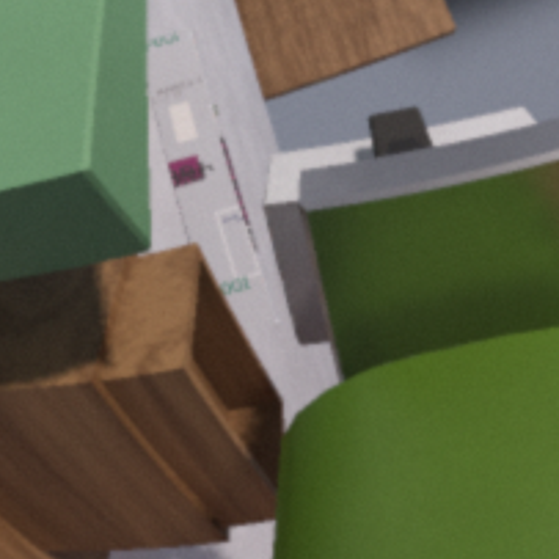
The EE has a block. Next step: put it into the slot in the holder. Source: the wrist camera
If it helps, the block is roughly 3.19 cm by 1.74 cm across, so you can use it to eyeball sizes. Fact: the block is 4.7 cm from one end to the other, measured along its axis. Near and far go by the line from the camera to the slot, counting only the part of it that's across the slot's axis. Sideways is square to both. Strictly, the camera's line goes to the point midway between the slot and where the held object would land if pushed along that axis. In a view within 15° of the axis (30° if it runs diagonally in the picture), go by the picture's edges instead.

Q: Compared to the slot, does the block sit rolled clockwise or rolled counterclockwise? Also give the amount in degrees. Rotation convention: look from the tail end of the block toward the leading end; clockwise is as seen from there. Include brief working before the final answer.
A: Across its leading end, its midline runs from (266, 180) to (299, 313)
Matched to the slot, that would run from (266, 181) to (299, 312)
So it's rolled about 2° clockwise
Final answer: Clockwise, 2 deg
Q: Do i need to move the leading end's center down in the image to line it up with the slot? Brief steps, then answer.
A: Leading end at (283, 252), slot at (243, 387)
Gap along the axis ≈ 11.5 mm
Pushed straight in, it lands at (223, 268)
Its miss has a component of 120.8 px up in the image
Scale that way ≈ 5.57 px/mm
Offset = 120.8 / 5.57 = 21.7 mm
Final answer: Yes
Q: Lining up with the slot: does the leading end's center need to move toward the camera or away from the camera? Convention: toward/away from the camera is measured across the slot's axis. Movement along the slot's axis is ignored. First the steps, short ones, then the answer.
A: Leading end at (283, 252), slot at (243, 387)
Gap along the axis ≈ 11.5 mm
Pushed straight in, it lands at (223, 268)
Its miss has a component of 13.3 px away from the camera
Scale that way ≈ 1.48 px/mm
Offset = 13.3 / 1.48 = 9.0 mm
Final answer: Toward
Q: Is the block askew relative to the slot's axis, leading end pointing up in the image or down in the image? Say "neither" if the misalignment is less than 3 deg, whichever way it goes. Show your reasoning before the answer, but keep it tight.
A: Leading end at (283, 252)
10 mm back along its center line: (339, 244)
If it were straight, that would be at (337, 235)
The difference has a component of 9.3 px down in the image
At about 5.43 px/mm, that's 9.3 / 5.43 = 1.7 mm
Its tail end leans asin(1.7 / 10) = 10° that way, so its leading end points up in the image
Final answer: Up
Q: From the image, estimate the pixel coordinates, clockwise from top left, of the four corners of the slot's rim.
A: (200, 257), (280, 400), (287, 503), (189, 366)
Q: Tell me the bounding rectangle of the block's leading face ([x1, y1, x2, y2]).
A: [262, 157, 300, 342]
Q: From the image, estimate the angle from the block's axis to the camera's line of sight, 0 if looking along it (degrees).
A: 81 deg
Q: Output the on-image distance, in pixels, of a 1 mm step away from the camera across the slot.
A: 1.7
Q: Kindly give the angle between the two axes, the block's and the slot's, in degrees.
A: 10 deg
